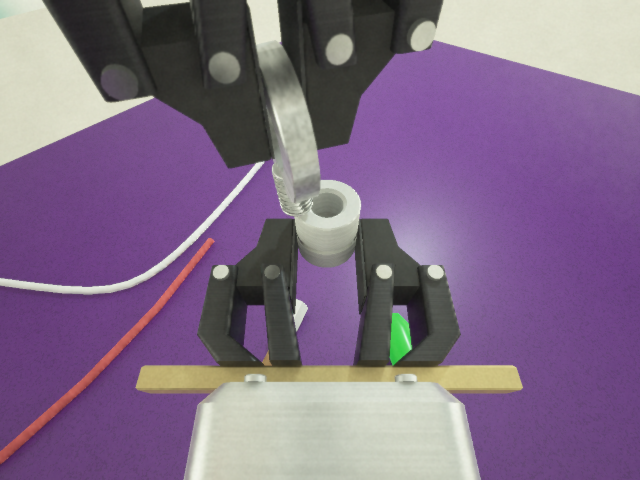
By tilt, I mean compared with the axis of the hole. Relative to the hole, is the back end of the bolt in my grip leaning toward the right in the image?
No
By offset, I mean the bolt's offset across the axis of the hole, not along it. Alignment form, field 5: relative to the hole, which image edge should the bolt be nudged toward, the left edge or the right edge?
Right edge
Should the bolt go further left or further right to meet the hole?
right
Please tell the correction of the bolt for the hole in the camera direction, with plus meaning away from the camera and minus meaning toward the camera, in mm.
+2 mm
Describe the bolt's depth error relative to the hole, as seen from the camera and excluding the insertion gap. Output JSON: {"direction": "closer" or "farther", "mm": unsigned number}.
{"direction": "closer", "mm": 2}
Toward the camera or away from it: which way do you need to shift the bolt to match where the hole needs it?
Away
